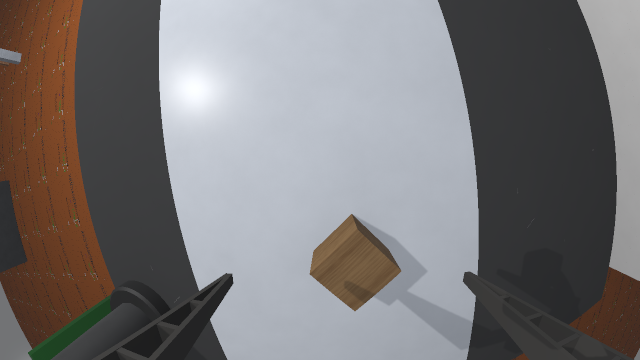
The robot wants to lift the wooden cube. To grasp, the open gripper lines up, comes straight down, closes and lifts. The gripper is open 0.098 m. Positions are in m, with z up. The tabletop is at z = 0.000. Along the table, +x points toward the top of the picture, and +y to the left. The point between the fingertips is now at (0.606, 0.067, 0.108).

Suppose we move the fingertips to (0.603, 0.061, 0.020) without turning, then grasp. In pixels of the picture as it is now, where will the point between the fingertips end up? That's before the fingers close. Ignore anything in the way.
(350, 228)

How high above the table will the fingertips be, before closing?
0.020 m

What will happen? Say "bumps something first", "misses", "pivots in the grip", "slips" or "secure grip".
slips

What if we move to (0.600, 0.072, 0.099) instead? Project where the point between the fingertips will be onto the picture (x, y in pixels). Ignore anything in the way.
(338, 286)

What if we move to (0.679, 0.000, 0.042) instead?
(446, 122)

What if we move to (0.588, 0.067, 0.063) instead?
(344, 274)

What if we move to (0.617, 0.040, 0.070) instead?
(397, 230)

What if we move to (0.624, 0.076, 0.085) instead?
(329, 225)

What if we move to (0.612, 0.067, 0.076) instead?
(347, 243)

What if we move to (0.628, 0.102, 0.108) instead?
(260, 229)

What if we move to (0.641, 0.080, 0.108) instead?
(318, 196)
